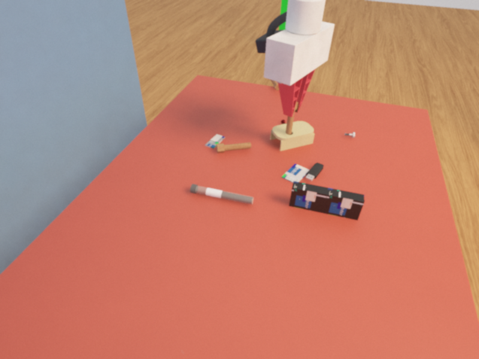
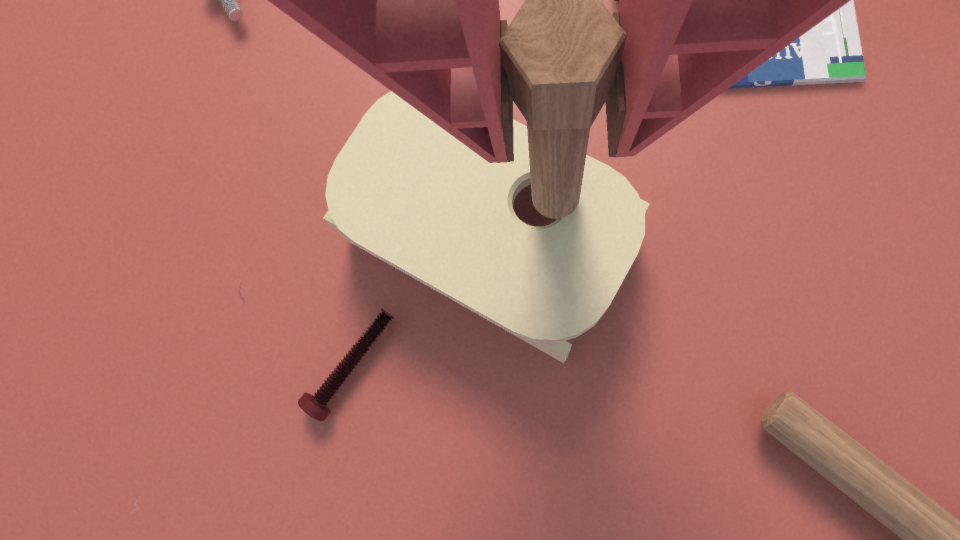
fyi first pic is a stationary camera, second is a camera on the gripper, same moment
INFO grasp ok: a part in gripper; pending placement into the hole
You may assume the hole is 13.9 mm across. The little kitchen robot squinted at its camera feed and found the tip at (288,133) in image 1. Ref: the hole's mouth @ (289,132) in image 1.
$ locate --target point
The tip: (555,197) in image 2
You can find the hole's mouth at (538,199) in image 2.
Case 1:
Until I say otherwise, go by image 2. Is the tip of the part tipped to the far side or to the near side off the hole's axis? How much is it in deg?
0°
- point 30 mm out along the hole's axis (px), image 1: (291,119)
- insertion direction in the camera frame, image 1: [-0.02, 0.76, 0.65]
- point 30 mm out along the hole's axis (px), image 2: (536,150)
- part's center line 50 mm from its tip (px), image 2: (559,99)
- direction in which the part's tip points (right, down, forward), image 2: [0.10, 0.24, 0.97]
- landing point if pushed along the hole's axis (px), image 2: (555,199)
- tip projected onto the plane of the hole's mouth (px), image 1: (288,133)
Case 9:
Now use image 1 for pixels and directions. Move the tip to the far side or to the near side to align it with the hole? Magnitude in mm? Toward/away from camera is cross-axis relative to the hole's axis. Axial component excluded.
far side, 3.9 mm
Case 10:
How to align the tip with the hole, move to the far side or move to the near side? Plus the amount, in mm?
far side, 3.9 mm
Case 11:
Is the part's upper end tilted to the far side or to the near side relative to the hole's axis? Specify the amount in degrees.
0°
